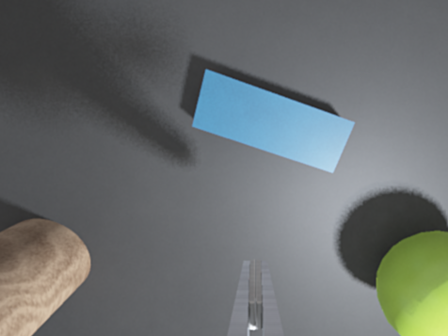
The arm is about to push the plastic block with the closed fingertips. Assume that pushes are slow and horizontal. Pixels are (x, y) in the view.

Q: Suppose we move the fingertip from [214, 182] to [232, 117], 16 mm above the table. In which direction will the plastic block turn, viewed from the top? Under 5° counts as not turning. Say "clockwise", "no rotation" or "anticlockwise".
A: clockwise
